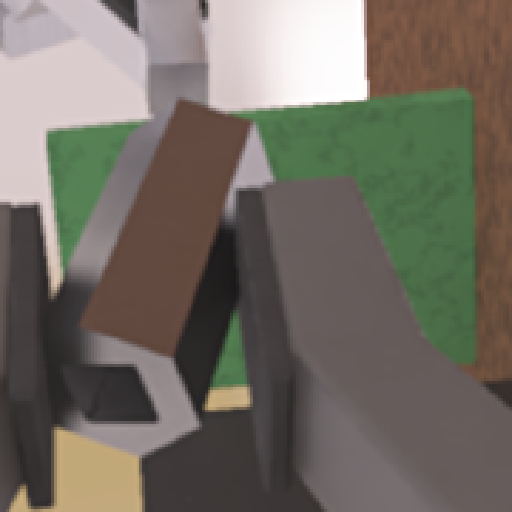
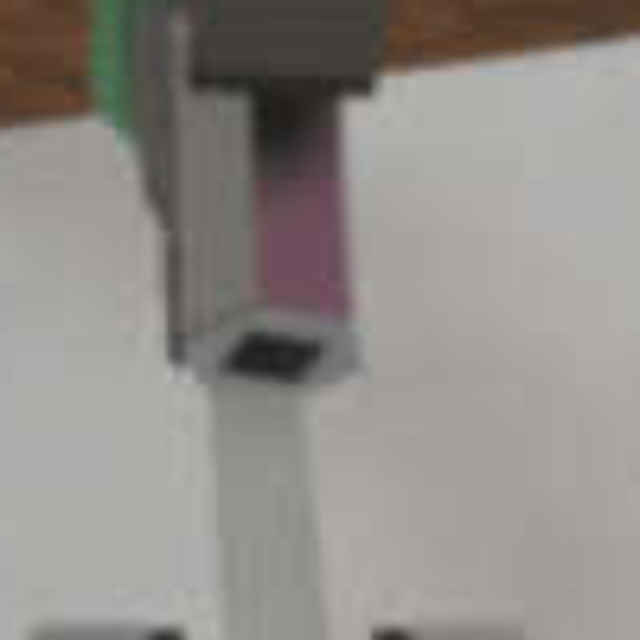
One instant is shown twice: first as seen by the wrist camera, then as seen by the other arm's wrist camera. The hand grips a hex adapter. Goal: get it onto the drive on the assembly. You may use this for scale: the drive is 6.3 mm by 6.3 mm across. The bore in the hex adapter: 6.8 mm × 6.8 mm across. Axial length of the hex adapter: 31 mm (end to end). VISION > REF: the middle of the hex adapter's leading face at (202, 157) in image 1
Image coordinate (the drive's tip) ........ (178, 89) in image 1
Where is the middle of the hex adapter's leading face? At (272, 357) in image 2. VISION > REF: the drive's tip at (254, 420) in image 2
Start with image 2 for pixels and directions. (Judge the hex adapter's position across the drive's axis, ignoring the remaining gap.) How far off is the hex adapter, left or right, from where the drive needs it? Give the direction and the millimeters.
1.8 mm right
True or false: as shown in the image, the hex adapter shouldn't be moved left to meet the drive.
False
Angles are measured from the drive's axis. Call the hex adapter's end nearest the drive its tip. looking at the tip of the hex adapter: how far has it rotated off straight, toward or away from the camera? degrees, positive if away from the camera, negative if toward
+18°
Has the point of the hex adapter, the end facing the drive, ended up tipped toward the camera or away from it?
Away from it
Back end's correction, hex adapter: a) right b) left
b
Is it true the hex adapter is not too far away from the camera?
No
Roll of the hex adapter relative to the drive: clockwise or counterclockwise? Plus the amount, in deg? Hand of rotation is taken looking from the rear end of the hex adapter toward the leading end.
17° counterclockwise
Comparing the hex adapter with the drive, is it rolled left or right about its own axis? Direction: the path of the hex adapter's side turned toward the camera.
Right
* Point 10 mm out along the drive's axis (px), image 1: (185, 149)
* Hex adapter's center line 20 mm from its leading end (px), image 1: (147, 299)
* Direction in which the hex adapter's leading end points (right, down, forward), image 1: [0.27, -0.60, 0.75]
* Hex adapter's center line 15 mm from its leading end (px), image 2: (265, 193)
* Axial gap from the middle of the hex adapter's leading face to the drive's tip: 8.8 mm
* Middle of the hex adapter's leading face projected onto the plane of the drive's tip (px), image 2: (281, 438)
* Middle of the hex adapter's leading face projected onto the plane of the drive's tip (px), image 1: (194, 104)
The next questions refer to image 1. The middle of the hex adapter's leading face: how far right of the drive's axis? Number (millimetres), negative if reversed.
1.5
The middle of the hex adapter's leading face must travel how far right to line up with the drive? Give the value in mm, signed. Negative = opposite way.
-1.5
